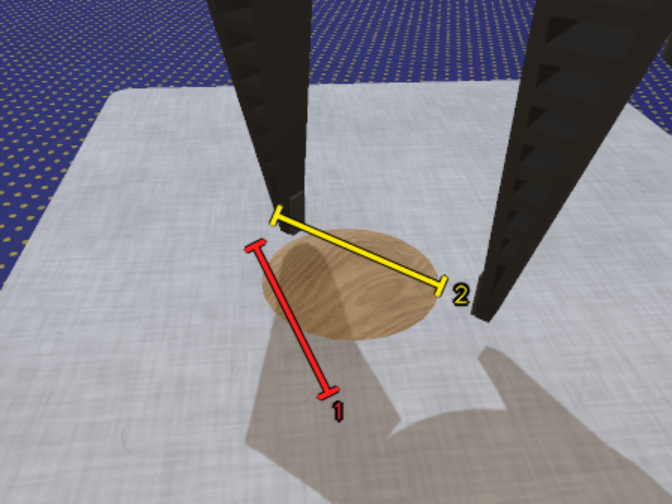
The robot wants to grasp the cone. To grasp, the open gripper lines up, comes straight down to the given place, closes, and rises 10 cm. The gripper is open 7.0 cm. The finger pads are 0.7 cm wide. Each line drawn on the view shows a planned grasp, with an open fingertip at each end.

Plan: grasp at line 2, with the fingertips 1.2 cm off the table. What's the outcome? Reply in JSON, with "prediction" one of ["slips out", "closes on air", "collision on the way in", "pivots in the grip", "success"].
{"prediction": "slips out"}
